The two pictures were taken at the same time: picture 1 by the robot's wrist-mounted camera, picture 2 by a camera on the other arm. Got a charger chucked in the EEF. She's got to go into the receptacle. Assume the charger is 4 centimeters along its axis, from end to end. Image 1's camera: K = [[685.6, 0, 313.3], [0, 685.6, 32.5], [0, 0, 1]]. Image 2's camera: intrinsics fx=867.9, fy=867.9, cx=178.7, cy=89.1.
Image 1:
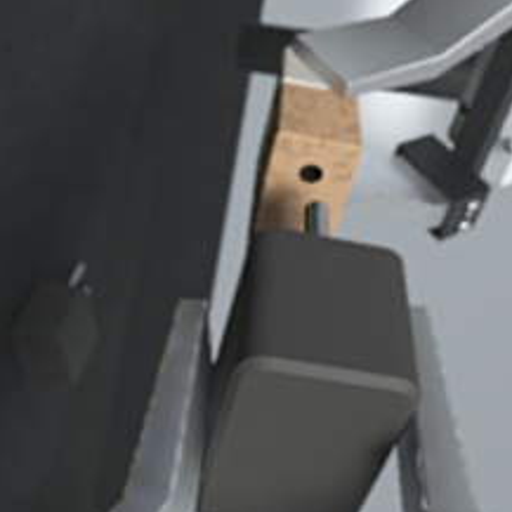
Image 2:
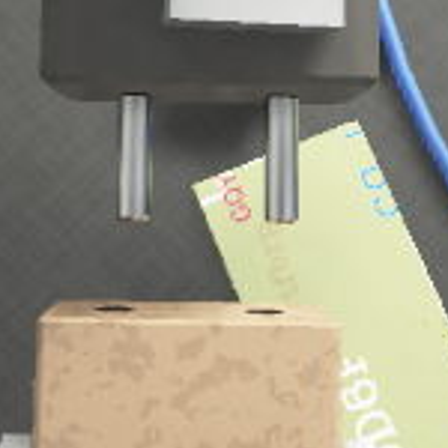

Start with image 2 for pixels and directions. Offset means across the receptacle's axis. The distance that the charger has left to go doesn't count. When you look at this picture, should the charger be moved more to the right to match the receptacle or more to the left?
left

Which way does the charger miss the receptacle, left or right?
right
